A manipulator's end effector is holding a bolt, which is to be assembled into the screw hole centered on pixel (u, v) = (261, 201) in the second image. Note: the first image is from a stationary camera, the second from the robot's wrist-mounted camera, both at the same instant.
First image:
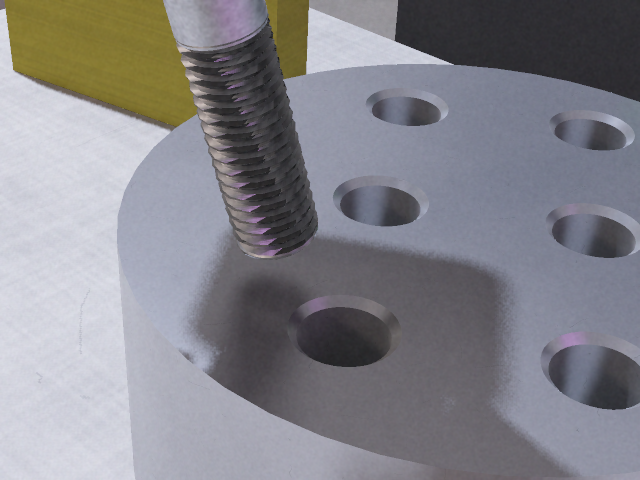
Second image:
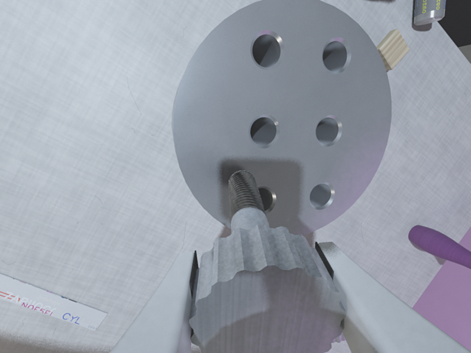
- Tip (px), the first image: (278, 234)
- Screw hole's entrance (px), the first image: (344, 329)
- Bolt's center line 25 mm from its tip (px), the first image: (253, 145)
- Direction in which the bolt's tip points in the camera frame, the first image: [0.19, 0.77, 0.62]
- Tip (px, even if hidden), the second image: (241, 182)
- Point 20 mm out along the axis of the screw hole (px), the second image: (271, 210)
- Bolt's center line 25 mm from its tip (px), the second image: (244, 198)
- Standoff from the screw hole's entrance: 9 mm
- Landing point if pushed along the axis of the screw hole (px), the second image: (238, 179)
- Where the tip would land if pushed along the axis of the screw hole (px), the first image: (277, 266)
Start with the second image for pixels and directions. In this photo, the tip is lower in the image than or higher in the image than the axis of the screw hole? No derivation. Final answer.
Higher
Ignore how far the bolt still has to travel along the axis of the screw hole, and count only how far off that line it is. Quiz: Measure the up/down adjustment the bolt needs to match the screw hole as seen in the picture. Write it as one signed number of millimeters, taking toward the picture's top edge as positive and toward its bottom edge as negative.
-20 mm
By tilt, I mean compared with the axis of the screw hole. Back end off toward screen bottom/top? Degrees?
Toward screen bottom, 7.0°
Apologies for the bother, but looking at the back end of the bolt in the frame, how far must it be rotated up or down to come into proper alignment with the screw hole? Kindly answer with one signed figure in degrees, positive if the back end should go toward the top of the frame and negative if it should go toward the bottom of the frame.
+7.0°
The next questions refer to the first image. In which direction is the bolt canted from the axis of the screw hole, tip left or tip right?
Right
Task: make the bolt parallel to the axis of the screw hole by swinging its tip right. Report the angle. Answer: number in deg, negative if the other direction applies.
-13.0
